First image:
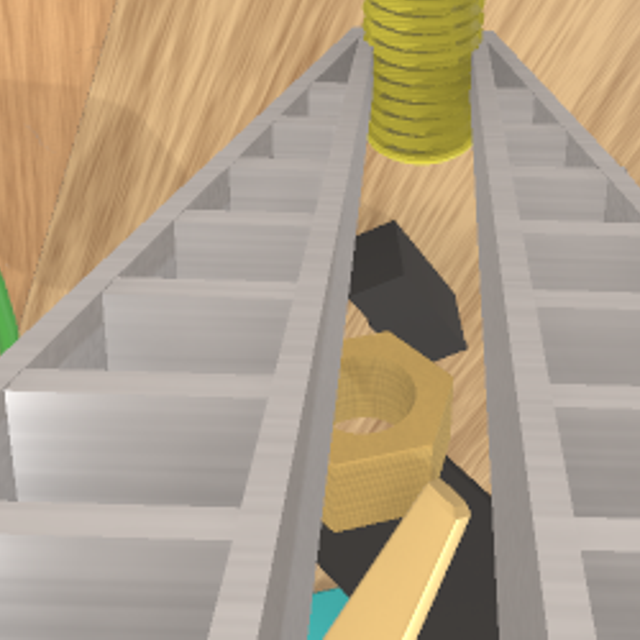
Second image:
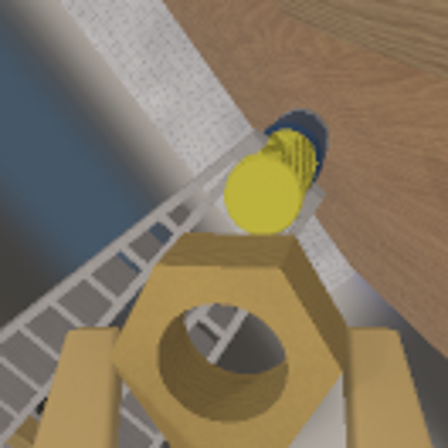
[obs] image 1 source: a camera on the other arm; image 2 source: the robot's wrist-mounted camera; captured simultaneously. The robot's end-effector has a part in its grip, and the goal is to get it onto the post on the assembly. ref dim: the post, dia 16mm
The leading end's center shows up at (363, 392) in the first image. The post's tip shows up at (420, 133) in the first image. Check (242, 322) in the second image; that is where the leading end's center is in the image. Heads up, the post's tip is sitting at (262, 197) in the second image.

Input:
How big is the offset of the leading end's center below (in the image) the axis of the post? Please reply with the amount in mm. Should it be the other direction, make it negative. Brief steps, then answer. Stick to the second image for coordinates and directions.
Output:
Leading end at (242, 322), post at (262, 197)
Gap along the axis ≈ 46.3 mm
Pushed straight on, it lands at (275, 242)
Its miss has a component of 44.8 px down in the image
Scale that way ≈ 5.07 px/mm
Offset = 44.8 / 5.07 = 8.8 mm
So: 8.8
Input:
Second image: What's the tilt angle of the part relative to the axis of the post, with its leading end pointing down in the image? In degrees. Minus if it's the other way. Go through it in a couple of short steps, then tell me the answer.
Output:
Leading end at (242, 322)
10 mm back along its center line: (227, 353)
If it were straight, that would be at (230, 349)
The difference has a component of 4.2 px down in the image
At about 7.2 px/mm, that's 4.2 / 7.2 = 0.6 mm
Its tail end leans asin(0.6 / 10) = 3° that way, so its leading end points up in the image
So: -3
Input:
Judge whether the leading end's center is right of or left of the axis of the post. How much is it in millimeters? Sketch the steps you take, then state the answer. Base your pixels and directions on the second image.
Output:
Leading end at (242, 322), post at (262, 197)
Gap along the axis ≈ 46.3 mm
Pushed straight on, it lands at (275, 242)
Its miss has a component of 13.9 px right
Scale that way ≈ 5.07 px/mm
Offset = 13.9 / 5.07 = 2.7 mm
So: Right, 2.7 mm
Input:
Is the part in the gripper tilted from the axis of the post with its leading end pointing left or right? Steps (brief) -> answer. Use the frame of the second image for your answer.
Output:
Leading end at (242, 322)
10 mm back along its center line: (227, 353)
If it were straight, that would be at (230, 349)
The difference has a component of 3.3 px left
At about 7.77 px/mm, that's 3.3 / 7.77 = 0.4 mm
Its tail end leans asin(0.4 / 10) = 2° that way, so its leading end points right
So: Right
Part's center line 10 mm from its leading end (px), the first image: (363, 440)
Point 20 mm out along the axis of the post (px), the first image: (417, 243)
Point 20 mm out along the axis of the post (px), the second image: (248, 219)
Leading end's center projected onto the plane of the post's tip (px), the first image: (361, 152)
